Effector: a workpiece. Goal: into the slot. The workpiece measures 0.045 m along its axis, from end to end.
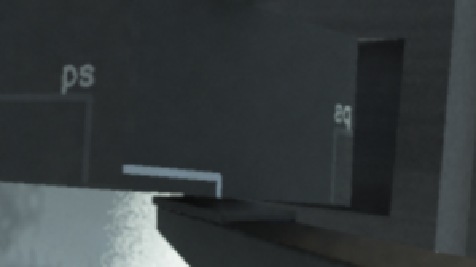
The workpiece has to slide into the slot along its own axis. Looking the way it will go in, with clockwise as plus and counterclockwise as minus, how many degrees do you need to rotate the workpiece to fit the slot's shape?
+3°
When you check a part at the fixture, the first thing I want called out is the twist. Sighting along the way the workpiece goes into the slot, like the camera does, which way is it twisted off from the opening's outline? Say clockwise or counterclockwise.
counterclockwise
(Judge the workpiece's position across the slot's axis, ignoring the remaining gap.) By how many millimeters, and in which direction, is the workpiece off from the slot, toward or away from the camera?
1 mm toward the camera
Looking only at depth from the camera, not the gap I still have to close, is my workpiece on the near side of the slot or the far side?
It's on the near side.
